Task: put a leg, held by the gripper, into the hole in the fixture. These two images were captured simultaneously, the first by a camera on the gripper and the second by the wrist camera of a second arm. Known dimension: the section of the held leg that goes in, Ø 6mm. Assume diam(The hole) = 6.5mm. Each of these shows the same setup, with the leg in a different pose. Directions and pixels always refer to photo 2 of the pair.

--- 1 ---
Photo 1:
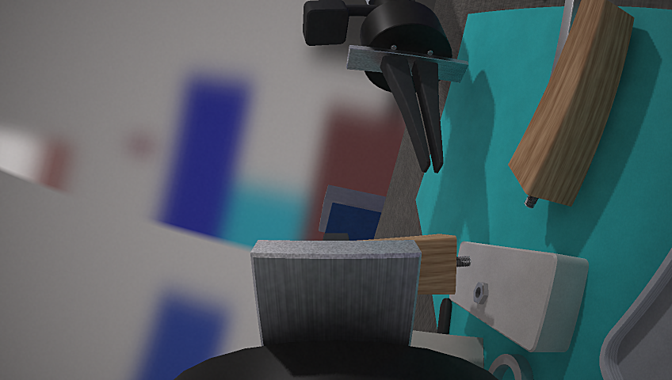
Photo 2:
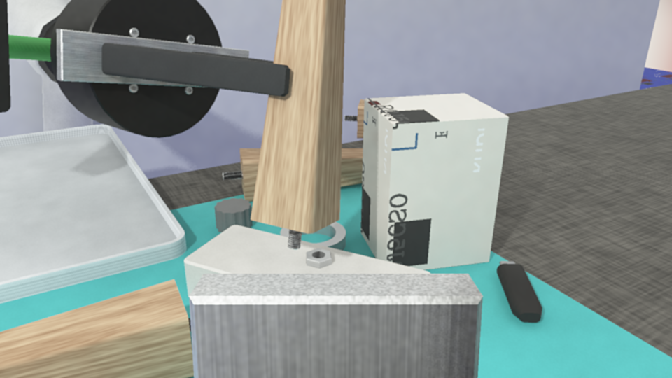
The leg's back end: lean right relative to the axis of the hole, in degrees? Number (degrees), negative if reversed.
6
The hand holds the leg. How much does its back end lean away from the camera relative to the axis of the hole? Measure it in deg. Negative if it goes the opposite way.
10
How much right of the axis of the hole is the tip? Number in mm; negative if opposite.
-11.4
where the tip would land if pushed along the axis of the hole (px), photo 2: (294, 270)
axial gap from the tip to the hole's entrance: 11.7 mm

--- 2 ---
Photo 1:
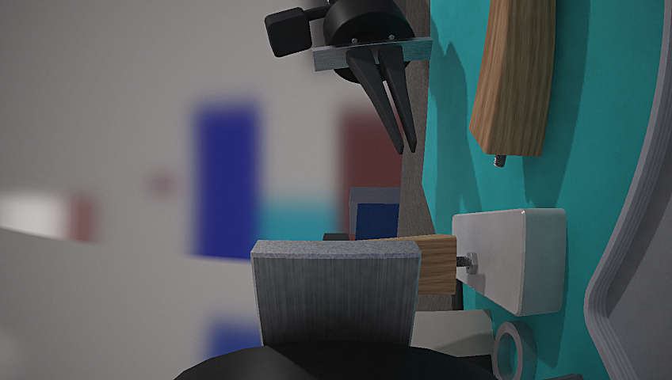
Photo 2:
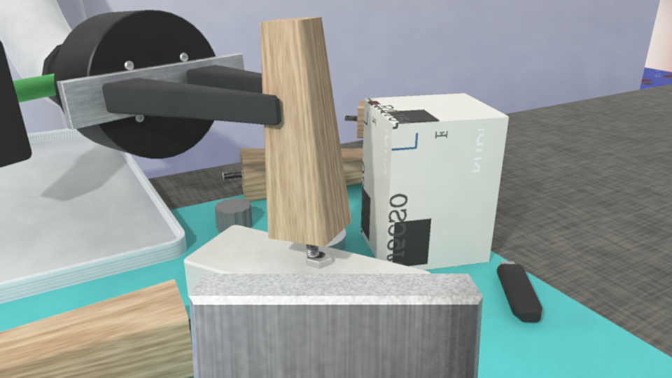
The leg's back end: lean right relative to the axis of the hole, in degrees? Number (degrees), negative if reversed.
-4
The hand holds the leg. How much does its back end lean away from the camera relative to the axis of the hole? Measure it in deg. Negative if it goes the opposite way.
4
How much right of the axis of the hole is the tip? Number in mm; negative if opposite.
-2.7
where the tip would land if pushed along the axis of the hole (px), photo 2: (313, 255)
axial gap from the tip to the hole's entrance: 0.4 mm

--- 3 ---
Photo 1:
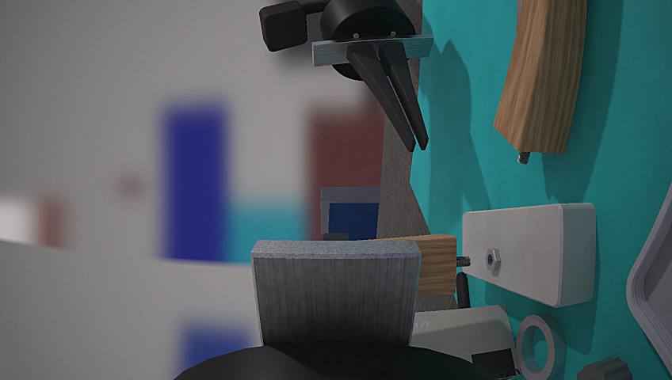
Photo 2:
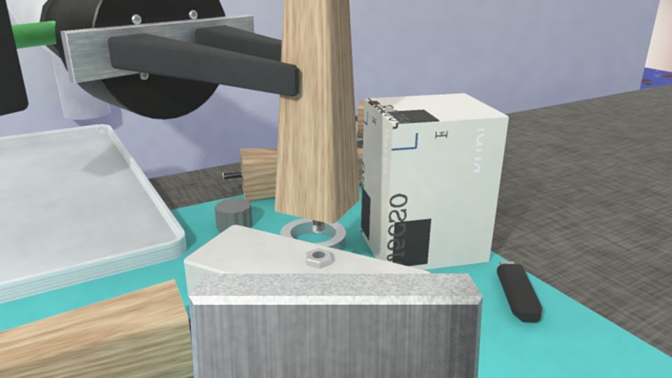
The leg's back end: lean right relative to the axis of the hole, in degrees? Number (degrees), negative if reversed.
0
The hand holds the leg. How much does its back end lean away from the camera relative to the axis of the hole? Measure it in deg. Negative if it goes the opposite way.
0
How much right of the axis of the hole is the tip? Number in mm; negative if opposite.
0.0
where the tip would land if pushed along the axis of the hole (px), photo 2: (318, 254)
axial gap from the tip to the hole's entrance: 13.3 mm

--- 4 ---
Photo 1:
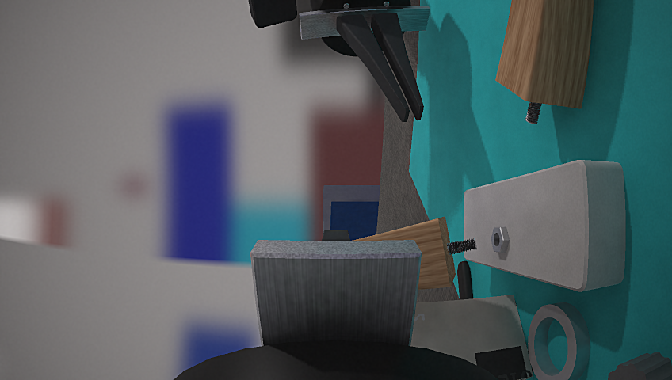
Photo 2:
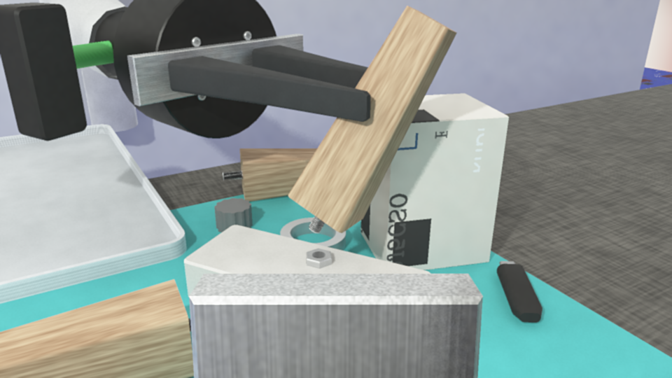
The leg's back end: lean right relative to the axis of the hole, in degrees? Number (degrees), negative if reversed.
27
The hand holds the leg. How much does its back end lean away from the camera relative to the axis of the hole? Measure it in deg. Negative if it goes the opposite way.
-2
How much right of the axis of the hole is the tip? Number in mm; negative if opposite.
-2.1
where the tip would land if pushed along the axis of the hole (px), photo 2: (314, 252)
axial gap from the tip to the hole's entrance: 12.4 mm
